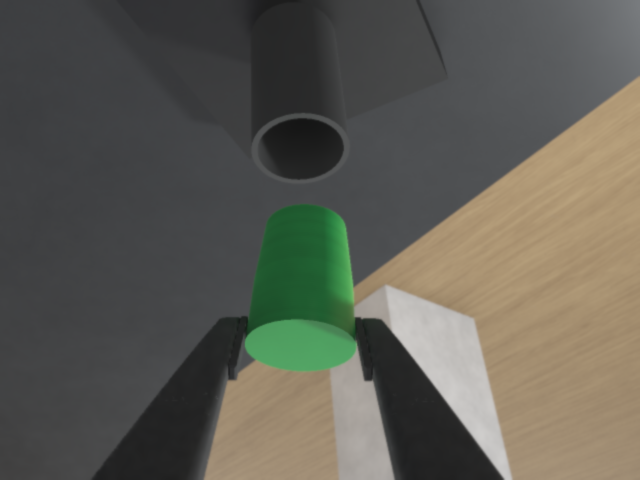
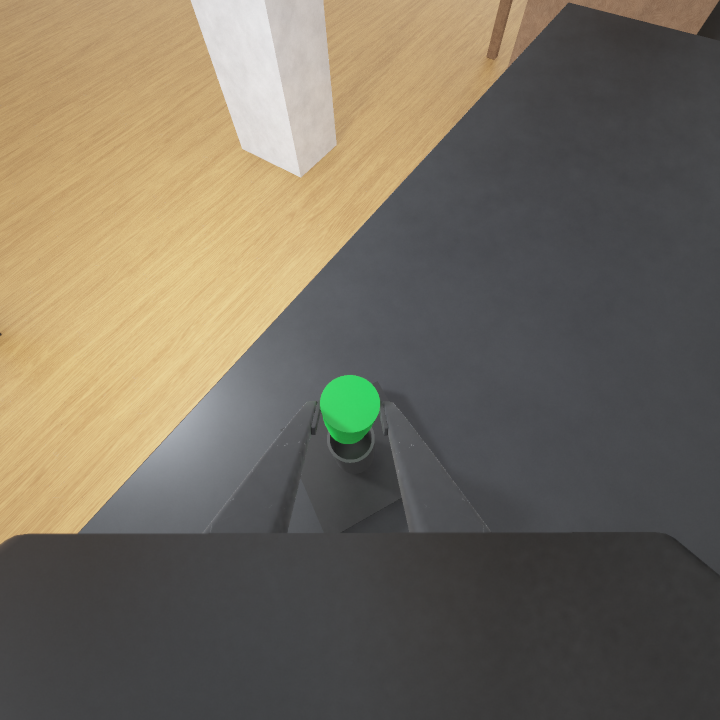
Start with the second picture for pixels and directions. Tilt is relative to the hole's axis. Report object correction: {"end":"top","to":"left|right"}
{"end":"top","to":"left"}
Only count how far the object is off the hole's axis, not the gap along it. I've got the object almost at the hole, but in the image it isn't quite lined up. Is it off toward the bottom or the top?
top
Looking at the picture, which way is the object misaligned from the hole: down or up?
Up
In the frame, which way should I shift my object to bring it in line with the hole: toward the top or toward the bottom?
bottom
